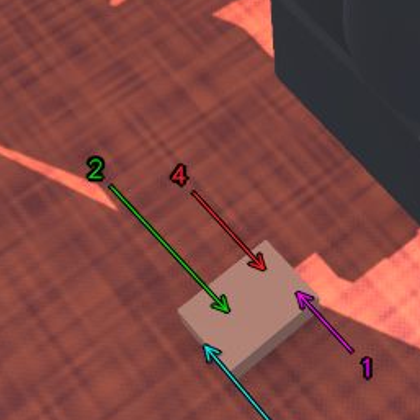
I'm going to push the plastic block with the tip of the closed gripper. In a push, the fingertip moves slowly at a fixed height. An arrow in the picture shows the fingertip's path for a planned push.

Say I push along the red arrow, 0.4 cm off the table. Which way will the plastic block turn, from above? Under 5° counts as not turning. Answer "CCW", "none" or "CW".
CW
